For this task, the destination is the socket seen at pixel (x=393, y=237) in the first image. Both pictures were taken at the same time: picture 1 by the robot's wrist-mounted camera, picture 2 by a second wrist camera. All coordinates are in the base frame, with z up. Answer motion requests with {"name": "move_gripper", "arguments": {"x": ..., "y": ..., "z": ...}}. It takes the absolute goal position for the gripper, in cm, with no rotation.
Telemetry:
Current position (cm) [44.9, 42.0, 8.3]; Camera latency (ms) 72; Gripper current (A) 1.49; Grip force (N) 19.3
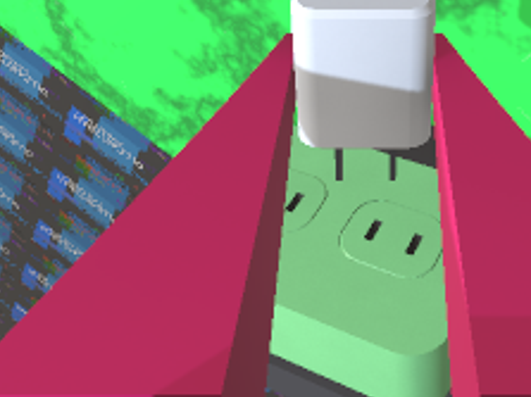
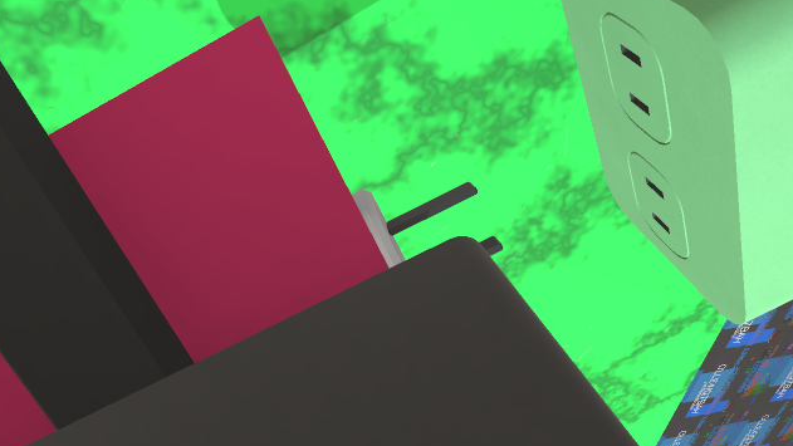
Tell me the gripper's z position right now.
8.3
